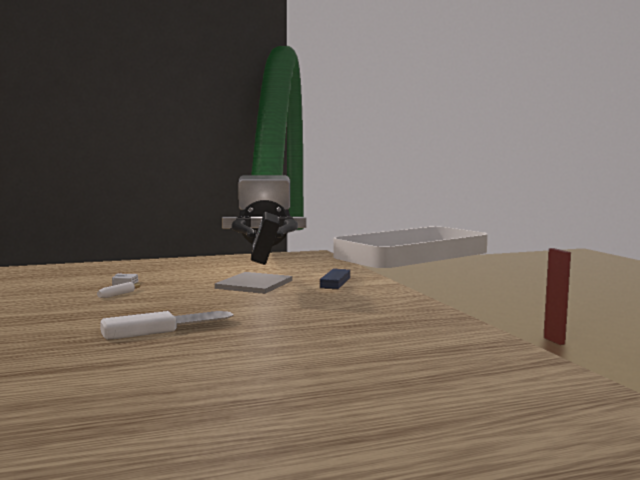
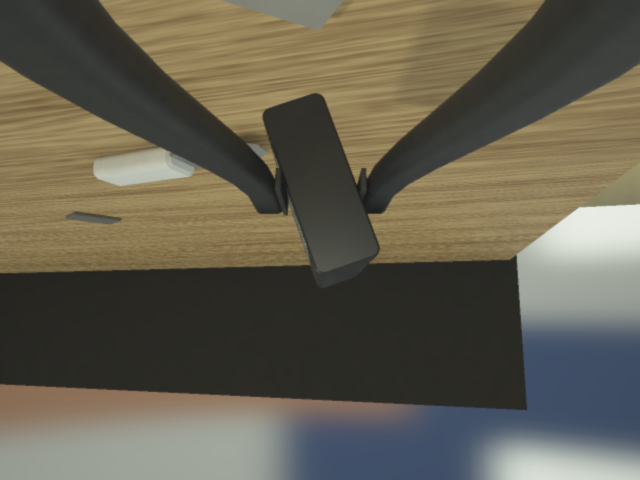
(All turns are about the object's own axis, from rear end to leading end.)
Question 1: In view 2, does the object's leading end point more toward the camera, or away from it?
Away
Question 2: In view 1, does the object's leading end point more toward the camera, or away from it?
Toward
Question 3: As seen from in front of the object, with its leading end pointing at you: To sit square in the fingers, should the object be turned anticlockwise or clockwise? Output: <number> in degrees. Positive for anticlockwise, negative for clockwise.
19.3
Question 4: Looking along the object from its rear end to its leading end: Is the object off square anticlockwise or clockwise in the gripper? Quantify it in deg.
Anticlockwise, 19.3°
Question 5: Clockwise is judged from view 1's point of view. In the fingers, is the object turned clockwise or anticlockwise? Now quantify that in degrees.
Clockwise, 19.3°
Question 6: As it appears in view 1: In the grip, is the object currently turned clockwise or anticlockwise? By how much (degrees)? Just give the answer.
Clockwise, 19.3°
